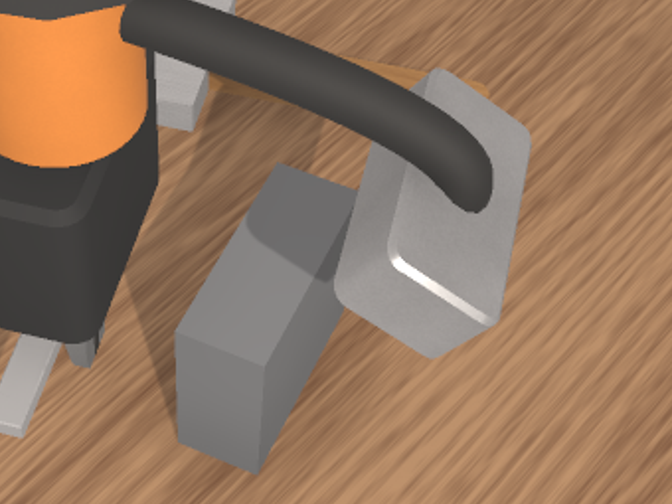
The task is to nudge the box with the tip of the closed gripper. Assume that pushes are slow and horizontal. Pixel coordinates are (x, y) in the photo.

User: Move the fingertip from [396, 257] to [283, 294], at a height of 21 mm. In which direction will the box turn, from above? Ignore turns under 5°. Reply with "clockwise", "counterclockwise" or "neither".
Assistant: counterclockwise
